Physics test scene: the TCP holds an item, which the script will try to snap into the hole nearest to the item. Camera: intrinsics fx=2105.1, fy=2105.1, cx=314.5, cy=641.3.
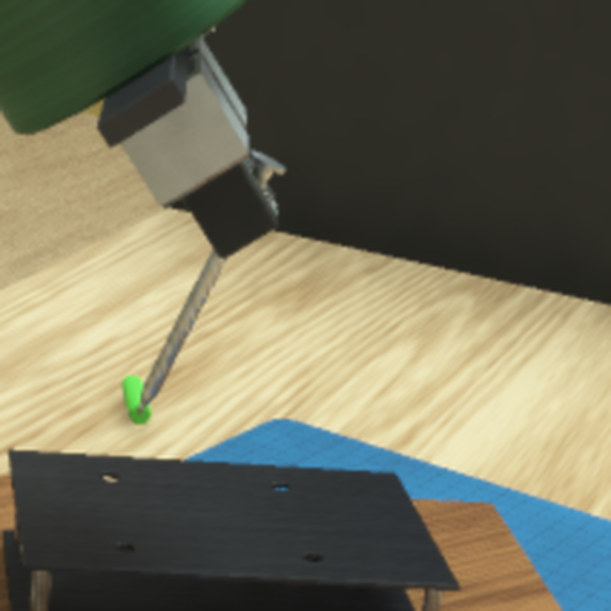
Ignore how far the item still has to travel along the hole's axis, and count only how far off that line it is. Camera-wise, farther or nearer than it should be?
Farther

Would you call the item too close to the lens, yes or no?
No

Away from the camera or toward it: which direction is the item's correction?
Toward the camera.

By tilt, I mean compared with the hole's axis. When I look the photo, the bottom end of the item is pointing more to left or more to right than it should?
left

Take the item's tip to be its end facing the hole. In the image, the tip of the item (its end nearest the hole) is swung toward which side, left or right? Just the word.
left
